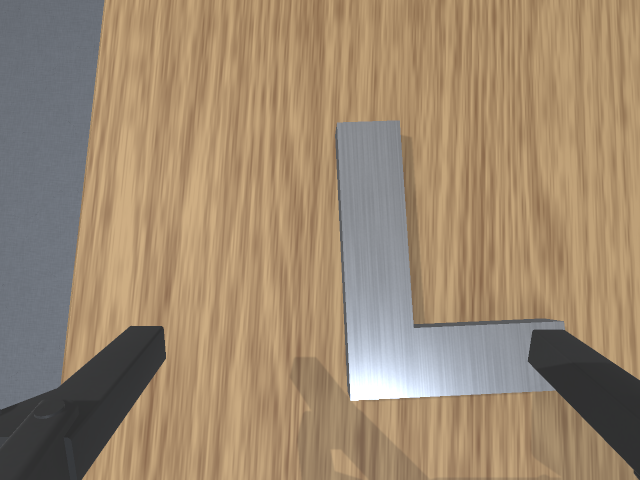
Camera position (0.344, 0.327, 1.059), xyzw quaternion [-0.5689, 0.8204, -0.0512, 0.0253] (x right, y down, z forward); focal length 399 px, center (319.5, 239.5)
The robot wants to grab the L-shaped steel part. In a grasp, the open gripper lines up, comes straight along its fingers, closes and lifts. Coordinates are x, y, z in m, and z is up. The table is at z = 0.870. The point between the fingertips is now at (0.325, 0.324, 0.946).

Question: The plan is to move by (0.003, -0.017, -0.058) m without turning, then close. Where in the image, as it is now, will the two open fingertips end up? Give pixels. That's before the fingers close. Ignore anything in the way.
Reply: (252, 301) and (489, 304)

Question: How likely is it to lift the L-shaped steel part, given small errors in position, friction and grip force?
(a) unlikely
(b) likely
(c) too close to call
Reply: c

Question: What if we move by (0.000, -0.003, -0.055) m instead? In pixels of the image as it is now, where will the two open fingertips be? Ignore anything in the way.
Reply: (220, 321) and (465, 323)

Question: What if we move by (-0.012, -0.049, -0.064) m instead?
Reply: (334, 308) and (562, 310)

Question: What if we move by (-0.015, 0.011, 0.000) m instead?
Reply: (141, 410) and (513, 412)

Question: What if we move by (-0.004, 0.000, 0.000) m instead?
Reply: (169, 356) and (535, 359)
